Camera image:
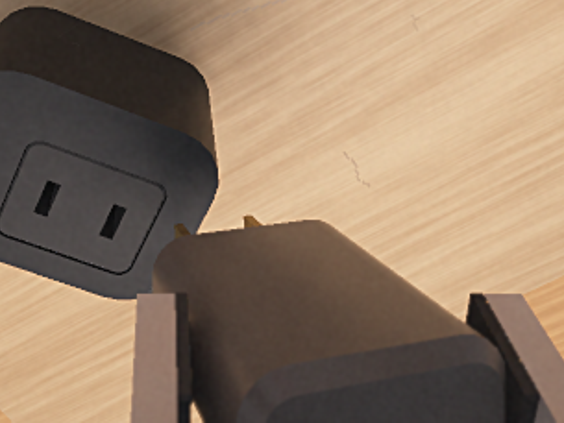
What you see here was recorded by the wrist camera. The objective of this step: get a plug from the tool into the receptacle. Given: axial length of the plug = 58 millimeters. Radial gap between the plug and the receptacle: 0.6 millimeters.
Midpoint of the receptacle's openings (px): (80, 210)
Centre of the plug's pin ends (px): (213, 236)
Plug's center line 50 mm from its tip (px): (349, 395)
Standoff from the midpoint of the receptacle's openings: 4.5 mm
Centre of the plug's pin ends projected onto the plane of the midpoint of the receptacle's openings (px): (211, 220)
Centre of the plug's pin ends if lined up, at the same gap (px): (77, 226)

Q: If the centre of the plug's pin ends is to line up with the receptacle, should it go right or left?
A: Left

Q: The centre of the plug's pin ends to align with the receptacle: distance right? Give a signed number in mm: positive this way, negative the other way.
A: -23.9

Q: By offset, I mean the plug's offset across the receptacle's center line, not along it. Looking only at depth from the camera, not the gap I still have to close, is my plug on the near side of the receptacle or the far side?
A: It's on the far side.

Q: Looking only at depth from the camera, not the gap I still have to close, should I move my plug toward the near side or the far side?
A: Toward the near side.

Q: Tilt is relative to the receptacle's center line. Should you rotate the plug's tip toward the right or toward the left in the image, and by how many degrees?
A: Toward the right, 13°

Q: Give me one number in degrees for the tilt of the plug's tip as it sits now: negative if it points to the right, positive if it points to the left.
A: +13°

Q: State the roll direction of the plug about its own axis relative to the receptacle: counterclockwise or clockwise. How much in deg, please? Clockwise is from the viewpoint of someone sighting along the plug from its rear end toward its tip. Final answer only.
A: Counterclockwise, 23°

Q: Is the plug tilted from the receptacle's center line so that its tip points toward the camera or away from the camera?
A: Away

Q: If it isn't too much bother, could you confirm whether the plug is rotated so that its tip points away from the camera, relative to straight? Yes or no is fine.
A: Yes
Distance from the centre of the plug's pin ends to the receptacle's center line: 23.9 mm
